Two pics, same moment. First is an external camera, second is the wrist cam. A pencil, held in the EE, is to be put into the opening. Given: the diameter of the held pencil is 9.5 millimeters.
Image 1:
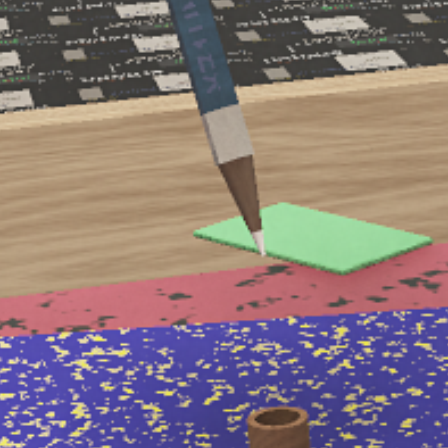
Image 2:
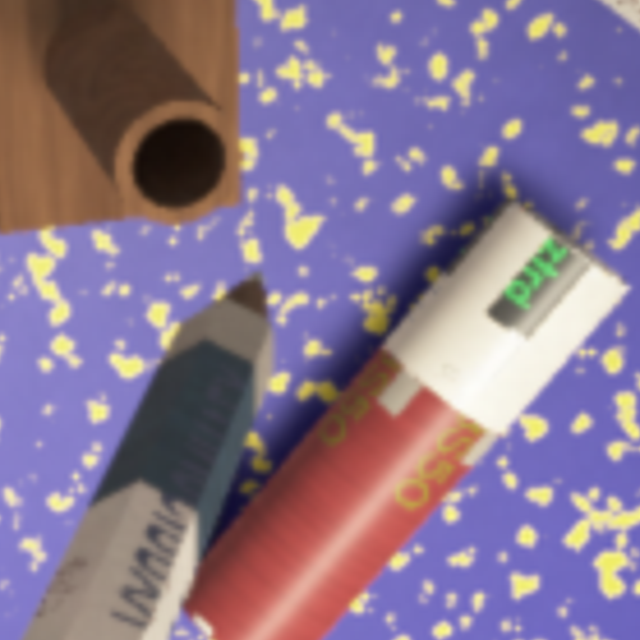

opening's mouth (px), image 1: (277, 417)
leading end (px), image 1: (263, 255)
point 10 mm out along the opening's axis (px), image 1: (274, 375)
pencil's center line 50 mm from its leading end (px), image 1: (199, 42)
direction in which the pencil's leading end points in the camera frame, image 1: [0.29, 0.95, -0.09]
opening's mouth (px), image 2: (179, 163)
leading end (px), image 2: (258, 275)
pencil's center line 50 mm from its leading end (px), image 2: (178, 454)
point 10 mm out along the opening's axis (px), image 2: (199, 190)
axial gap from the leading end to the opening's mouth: 38 mm
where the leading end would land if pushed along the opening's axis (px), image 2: (172, 163)
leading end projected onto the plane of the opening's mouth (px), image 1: (275, 416)
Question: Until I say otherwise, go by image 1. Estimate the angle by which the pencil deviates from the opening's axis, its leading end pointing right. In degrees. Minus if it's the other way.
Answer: 12
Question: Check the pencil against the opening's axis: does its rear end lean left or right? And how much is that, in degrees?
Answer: left, 12 degrees
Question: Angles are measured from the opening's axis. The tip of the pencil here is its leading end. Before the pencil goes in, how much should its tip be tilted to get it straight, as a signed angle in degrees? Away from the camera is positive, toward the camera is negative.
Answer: +17°
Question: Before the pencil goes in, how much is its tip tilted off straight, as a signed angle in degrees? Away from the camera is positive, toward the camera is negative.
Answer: -17°
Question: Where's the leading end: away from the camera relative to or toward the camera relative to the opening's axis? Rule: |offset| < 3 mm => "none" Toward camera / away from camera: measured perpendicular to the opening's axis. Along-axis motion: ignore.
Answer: none
